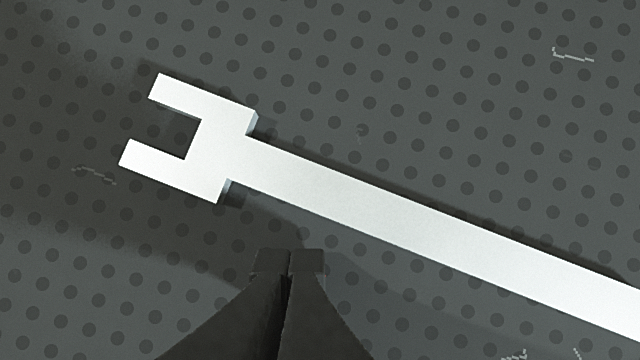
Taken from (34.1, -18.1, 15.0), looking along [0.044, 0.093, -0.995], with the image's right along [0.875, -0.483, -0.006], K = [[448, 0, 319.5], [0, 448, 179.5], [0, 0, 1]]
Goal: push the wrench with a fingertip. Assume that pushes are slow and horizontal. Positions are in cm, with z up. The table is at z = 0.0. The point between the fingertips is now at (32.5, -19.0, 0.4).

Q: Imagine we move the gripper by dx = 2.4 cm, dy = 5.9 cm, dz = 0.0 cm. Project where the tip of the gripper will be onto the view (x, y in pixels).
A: (270, 84)

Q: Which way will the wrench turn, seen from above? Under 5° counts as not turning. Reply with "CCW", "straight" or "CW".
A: CW

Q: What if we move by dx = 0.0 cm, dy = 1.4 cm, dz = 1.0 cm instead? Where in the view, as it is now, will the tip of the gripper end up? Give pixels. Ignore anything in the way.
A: (268, 238)
